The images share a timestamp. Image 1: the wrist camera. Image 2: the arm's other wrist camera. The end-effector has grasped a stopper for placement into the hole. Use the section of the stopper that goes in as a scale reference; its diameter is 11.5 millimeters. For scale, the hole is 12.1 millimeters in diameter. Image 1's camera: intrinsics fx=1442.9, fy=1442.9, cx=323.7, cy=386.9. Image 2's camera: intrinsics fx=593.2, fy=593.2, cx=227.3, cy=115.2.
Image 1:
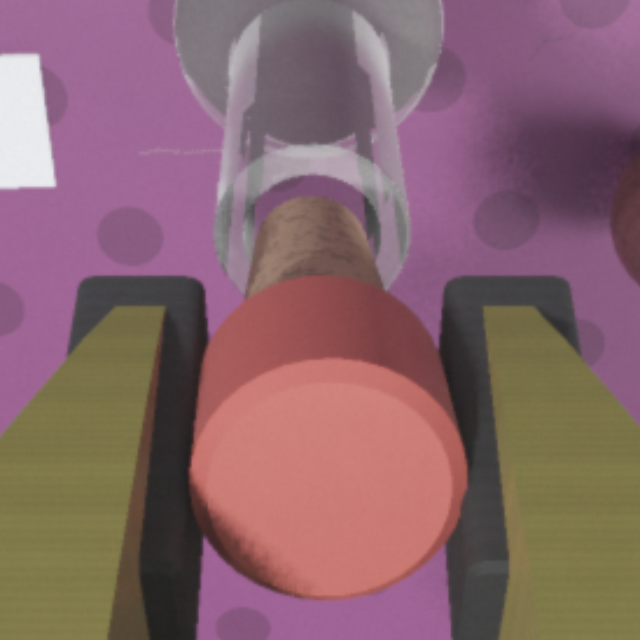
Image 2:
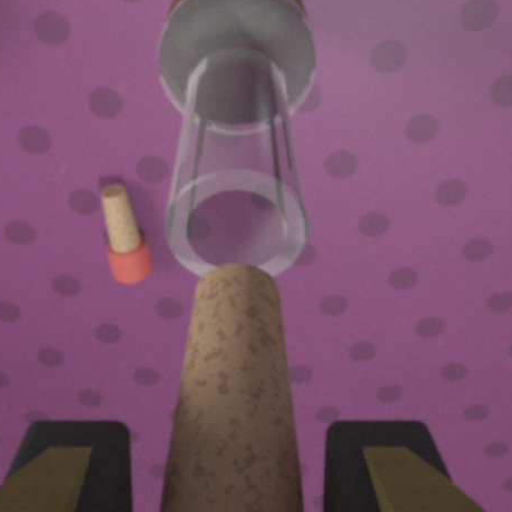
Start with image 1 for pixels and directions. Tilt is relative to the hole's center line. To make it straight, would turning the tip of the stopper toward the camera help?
Yes
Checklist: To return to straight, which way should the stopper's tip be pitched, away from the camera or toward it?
The tip should be pitched 7° toward the camera.
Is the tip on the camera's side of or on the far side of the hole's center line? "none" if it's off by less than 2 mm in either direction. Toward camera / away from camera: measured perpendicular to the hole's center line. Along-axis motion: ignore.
Camera's side
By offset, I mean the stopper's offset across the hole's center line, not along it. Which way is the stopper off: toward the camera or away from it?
Toward the camera, 2.6 mm.
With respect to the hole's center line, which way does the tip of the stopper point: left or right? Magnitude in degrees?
1° left
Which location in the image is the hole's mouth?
[312, 237]
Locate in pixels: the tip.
[310, 249]
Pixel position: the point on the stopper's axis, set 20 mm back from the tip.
[318, 350]
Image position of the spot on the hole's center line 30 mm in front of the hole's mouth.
[315, 432]
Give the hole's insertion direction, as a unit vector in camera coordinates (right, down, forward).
[-0.01, -0.54, 0.84]
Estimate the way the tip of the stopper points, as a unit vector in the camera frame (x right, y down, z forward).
[-0.04, -0.44, 0.90]
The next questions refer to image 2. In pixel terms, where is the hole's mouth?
[236, 231]
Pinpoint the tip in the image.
[237, 292]
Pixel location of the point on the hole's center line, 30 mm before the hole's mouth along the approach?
[235, 483]
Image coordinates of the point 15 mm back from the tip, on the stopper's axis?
[234, 426]
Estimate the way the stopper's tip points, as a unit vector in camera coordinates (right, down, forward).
[0.04, -0.56, 0.83]
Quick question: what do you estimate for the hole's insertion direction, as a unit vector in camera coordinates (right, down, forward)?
[0.01, -0.45, 0.89]
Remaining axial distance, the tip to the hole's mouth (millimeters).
7.3 mm
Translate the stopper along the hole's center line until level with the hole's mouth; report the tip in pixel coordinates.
[237, 249]
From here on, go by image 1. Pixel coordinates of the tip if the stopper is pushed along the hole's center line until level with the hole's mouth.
[310, 210]
